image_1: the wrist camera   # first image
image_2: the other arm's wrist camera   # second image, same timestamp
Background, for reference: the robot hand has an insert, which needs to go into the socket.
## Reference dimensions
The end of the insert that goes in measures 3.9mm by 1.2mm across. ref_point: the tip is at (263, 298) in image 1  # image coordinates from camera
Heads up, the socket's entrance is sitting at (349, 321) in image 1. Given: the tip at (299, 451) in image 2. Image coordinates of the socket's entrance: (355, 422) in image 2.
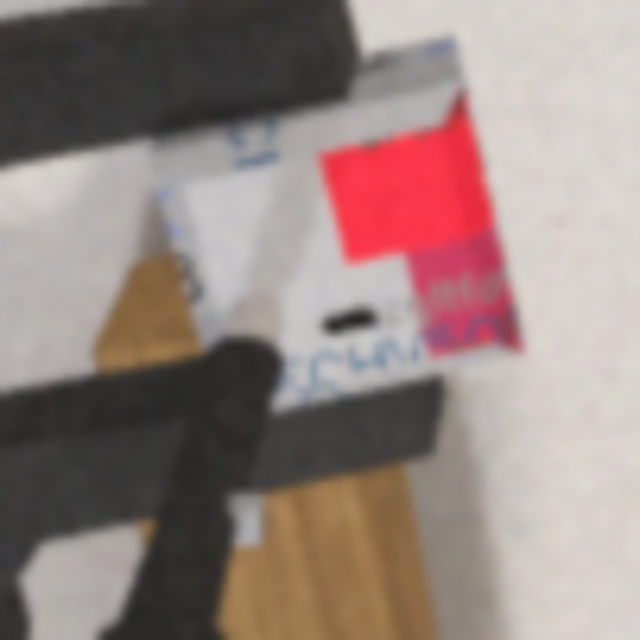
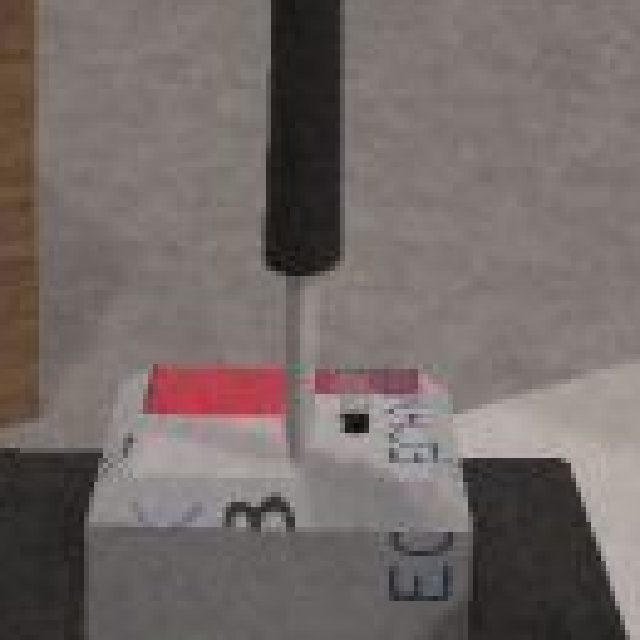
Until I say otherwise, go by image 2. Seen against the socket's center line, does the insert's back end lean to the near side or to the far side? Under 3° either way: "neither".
near side
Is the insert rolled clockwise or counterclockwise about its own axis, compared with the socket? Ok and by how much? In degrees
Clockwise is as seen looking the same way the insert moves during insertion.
Can't tell exactly from this view: probably between 21° clockwise and 8° counterclockwise. A closer look or another angle would help.
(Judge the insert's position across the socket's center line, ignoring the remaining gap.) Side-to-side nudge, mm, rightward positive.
3.4 mm
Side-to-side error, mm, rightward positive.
-3.4 mm
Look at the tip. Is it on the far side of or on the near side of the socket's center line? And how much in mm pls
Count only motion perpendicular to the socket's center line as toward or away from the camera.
near side, 5.9 mm
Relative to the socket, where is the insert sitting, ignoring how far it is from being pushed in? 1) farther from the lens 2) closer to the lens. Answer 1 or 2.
2
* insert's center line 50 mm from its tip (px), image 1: (170, 613)
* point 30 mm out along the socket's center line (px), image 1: (352, 485)
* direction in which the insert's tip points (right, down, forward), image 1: [0.15, -0.37, 0.92]
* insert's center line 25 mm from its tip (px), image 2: (306, 45)
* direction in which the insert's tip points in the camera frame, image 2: [-0.02, 0.94, 0.33]
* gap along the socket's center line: 0.2 mm
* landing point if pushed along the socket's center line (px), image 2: (299, 455)
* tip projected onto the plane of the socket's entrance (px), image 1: (263, 297)
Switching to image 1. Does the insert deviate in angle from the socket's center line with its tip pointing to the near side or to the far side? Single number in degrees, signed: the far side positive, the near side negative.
-1
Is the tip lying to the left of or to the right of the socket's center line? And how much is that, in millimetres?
left, 6.6 mm
